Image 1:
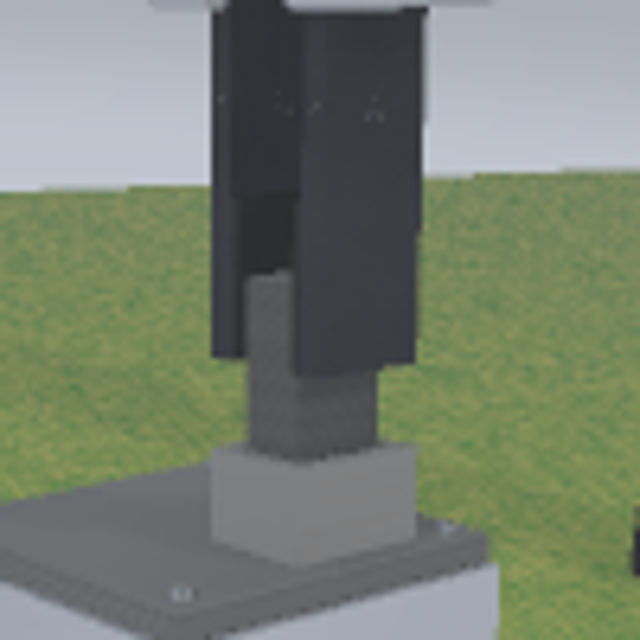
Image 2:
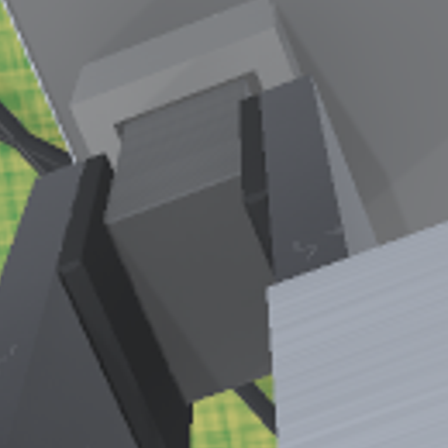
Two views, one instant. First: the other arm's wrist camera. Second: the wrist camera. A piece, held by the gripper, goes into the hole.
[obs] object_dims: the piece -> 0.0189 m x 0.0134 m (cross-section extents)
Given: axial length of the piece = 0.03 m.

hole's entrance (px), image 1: (314, 447)
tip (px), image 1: (310, 446)
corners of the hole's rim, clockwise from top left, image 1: (238, 448), (326, 430), (389, 445), (301, 464)
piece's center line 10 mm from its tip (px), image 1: (311, 391)
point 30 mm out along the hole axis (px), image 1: (317, 278)
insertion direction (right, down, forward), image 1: [0.02, 0.96, 0.26]
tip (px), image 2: (218, 181)
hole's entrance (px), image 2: (221, 187)
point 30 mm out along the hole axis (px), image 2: (221, 297)
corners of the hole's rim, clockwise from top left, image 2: (112, 124), (255, 69), (327, 250), (189, 300)
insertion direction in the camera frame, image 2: [-0.01, -0.31, 0.95]
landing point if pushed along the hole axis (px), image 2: (218, 180)
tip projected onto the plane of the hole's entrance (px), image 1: (310, 447)
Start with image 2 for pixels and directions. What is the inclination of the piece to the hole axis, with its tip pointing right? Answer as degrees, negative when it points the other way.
0
